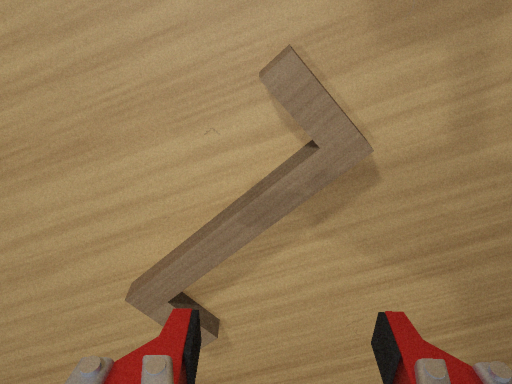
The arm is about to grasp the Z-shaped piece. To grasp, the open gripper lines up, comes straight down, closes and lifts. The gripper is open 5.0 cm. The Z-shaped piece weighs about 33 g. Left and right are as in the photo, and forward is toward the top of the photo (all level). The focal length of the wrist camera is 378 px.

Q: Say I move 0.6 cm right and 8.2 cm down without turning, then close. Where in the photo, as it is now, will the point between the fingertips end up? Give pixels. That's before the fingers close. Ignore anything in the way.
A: (287, 188)

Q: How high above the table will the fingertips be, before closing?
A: 1.0 cm

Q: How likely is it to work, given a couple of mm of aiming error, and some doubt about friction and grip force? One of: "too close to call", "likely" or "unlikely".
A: likely

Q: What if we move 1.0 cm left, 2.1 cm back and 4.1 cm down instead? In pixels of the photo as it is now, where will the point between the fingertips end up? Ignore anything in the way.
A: (253, 281)

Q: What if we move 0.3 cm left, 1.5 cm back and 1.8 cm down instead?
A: (272, 313)

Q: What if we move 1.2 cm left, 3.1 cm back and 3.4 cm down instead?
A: (248, 312)
